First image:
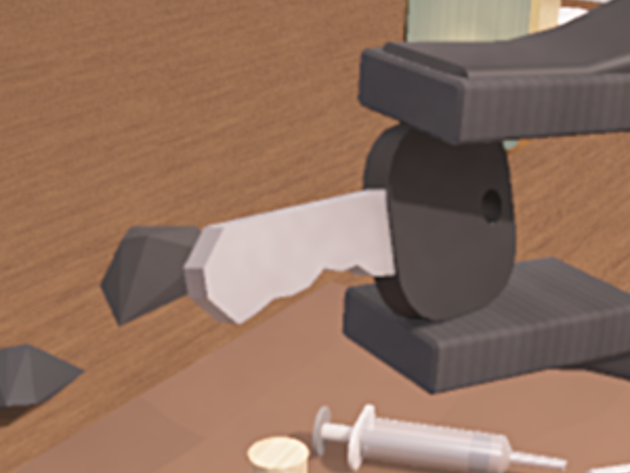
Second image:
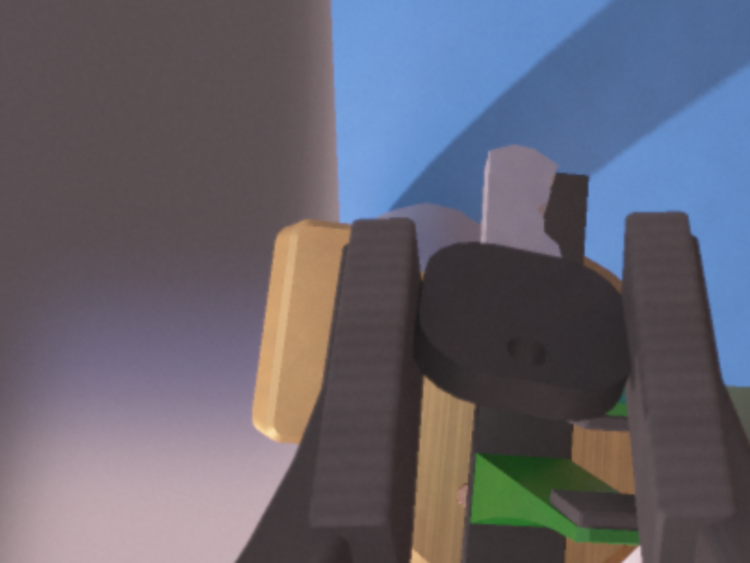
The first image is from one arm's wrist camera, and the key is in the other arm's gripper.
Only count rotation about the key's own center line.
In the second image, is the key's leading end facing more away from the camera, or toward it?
Away
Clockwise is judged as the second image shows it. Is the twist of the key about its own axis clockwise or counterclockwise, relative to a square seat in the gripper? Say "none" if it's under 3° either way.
Clockwise
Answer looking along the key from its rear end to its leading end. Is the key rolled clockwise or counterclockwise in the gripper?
Clockwise
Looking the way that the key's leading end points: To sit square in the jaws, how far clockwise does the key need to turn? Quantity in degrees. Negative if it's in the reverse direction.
-15
